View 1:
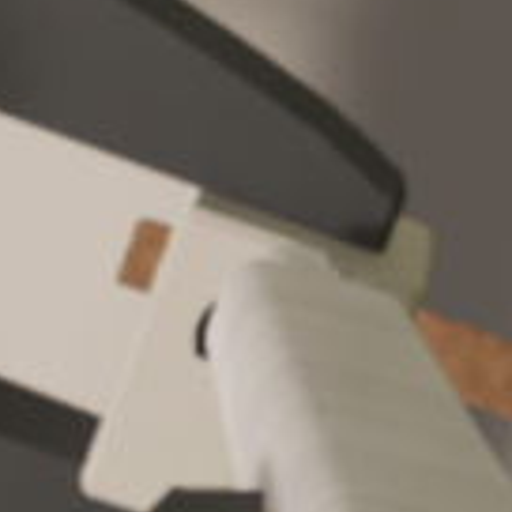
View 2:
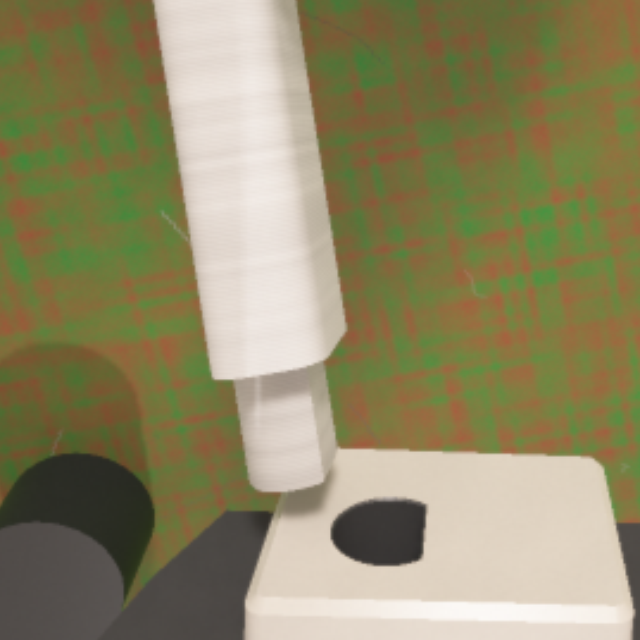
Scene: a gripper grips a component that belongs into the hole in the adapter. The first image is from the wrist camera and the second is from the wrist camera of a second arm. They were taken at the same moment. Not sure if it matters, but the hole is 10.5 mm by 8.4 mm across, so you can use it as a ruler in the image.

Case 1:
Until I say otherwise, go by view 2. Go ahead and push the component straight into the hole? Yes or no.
No. Tilt the component's tail end 11 degrees right and 13 degrees toward the camera, pivoting on its tip. Shift the component 8 mm right and 3 mm toward the camera. Then slide it straight in.
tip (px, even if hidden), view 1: [291, 292]
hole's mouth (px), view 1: [247, 341]
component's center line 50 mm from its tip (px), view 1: [381, 504]
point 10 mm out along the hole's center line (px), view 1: [230, 390]
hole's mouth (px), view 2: [389, 529]
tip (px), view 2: [302, 472]
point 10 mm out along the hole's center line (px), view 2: [393, 432]
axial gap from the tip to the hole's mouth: 4 mm
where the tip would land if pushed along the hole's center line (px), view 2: [301, 513]
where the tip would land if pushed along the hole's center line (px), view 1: [297, 274]

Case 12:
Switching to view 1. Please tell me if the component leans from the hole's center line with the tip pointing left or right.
left

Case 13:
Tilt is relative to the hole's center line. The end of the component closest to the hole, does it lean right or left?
It leans left.

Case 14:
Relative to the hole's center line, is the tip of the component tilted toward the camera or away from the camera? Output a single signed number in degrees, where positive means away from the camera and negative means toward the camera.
12

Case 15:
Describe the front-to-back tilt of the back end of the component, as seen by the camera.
Leaning toward the camera
